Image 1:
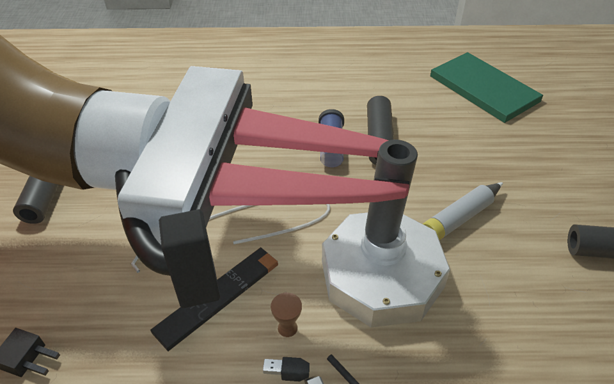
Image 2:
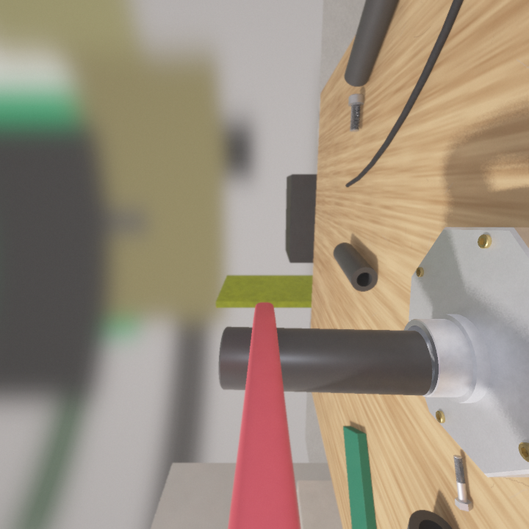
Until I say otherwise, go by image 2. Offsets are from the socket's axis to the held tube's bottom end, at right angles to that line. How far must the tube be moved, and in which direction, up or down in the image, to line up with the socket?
2.1 mm up

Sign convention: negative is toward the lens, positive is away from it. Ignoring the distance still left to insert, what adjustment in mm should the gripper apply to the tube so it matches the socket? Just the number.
2.2

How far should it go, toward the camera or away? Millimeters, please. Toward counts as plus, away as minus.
-2.2 mm

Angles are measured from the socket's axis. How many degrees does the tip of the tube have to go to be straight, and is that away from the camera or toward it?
2°, away from the camera

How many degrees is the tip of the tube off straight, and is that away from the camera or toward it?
2°, toward the camera
